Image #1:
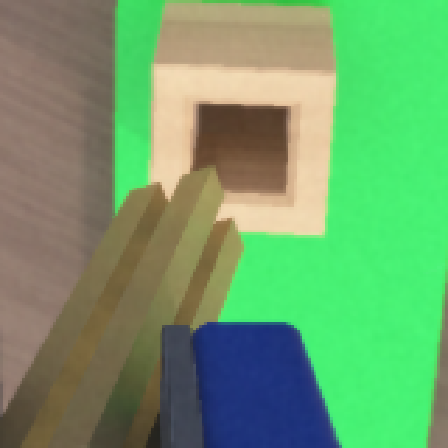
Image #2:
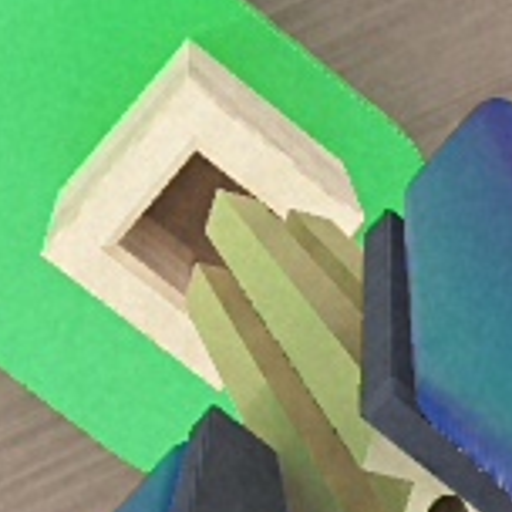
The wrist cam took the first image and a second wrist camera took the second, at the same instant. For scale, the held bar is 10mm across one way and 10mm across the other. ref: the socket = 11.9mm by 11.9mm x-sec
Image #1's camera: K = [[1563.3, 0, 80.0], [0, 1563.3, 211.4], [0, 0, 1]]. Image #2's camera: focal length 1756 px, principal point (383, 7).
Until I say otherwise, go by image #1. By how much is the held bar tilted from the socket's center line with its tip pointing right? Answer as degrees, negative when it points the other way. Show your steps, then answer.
Tip at (186, 218)
30 mm back along its center line: (131, 339)
If it were straight, that would be at (170, 357)
The difference has a component of 39.5 px left
At about 10.72 px/mm, that's 39.5 / 10.72 = 3.7 mm
Its back end leans asin(3.7 / 30) = 7° that way, so its tip points right
Answer: 7
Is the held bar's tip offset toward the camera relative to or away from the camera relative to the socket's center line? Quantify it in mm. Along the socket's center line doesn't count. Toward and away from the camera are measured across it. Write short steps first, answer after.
Image #1: tip at (186, 218), socket at (239, 152)
Image #2: tip at (257, 261), socket at (204, 237)
Let g be the gap along the axis, d the offset away from image #1's camera, and s the offset to the right in image #1
s ≈ -5.4 mm
In image #1 it looks 7.6 mm out along the axis: 0.4 g + 0.92 d + 0.03 s = 7.6
In image #2 it looks 2.2 mm out along the axis: 0.26 g - 0.68 d + 0.69 s = 2.2
Solving: g = 21.0 mm, d = -0.7 mm
Answer: 0.7 mm toward
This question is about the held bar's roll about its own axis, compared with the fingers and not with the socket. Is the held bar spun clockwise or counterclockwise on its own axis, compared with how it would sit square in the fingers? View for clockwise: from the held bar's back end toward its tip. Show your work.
Across its tip, its midline runs from (145, 230) to (229, 206)
Square in the fingers, that would run from (142, 214) to (231, 222)
So it's rolled about 22° counterclockwise
Answer: counterclockwise
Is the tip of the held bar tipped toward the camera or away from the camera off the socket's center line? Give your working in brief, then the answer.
If it were straight, the held bar would be seen about 26° from end-on
It's seen about 24° from end-on
Its back end leans 26 - 24 = 2° toward the camera, so its tip points away from the camera
Answer: away
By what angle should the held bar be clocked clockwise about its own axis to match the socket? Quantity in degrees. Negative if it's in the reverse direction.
23
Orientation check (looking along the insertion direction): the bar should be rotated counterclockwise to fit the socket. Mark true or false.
False
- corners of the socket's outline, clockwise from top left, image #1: (193, 105), (291, 109), (285, 199), (189, 194)
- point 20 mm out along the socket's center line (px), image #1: (235, 223)
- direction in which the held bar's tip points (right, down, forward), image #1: [0.23, -0.37, 0.90]
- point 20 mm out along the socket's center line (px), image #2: (207, 299)
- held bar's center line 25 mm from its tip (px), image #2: (314, 337)
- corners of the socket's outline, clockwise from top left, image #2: (196, 151), (291, 227), (212, 321), (116, 246)
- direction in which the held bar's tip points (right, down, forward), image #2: [-0.23, -0.07, 0.97]
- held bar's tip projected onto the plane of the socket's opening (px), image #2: (248, 199)
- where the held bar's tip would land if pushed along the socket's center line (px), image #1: (195, 143)
